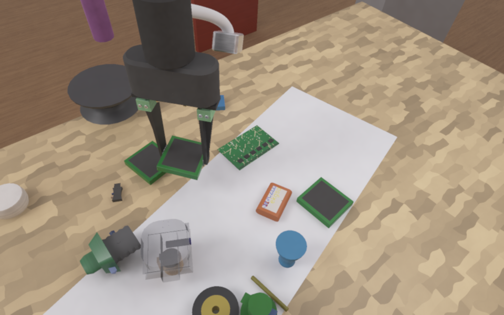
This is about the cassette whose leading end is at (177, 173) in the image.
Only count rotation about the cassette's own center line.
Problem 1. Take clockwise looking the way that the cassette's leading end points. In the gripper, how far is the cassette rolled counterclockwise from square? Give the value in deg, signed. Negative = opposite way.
6

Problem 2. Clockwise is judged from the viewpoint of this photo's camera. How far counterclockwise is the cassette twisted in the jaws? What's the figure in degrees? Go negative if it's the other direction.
-6
